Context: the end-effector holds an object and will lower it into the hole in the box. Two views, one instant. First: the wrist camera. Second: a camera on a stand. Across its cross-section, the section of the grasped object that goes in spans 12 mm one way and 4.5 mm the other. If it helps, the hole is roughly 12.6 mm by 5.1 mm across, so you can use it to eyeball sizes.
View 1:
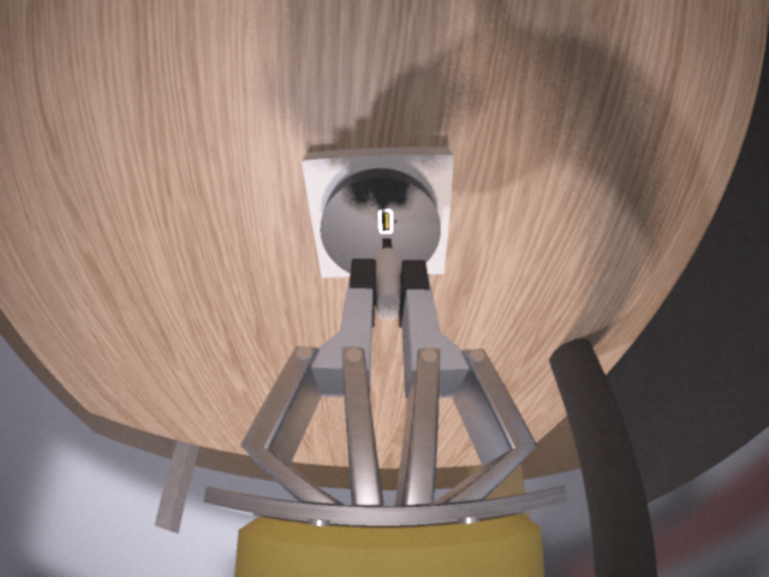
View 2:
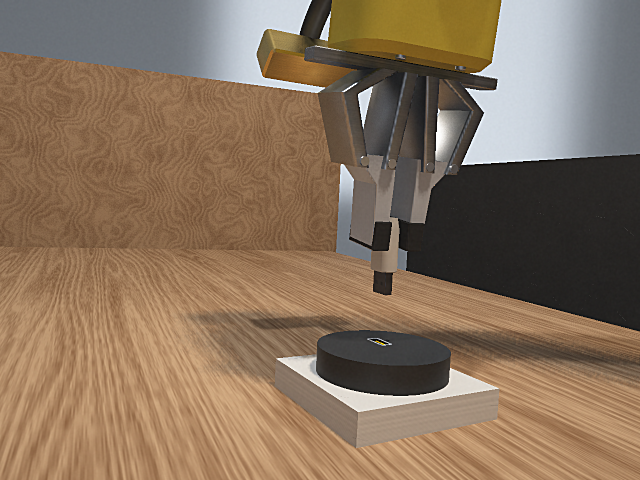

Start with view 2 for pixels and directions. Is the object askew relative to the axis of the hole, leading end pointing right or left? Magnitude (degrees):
0°
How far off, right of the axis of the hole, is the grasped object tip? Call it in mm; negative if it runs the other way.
-0.1
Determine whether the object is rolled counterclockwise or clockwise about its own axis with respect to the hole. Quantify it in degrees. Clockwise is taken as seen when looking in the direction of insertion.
clockwise, 4°
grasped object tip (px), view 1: (386, 248)
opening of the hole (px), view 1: (385, 221)
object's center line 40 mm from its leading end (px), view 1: (388, 307)
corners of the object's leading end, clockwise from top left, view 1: (382, 237), (391, 238), (390, 258), (381, 258)
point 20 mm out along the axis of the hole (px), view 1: (386, 241)
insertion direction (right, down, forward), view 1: [0.01, -0.66, 0.75]
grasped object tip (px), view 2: (382, 293)
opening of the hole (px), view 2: (379, 341)
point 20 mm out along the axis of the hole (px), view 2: (381, 304)
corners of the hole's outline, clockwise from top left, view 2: (368, 339), (376, 338), (390, 344), (382, 345)
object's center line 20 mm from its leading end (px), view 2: (384, 255)
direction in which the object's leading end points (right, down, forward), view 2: [-0.05, 1.00, 0.07]
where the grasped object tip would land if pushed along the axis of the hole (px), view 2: (379, 341)
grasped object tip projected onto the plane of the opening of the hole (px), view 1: (385, 221)
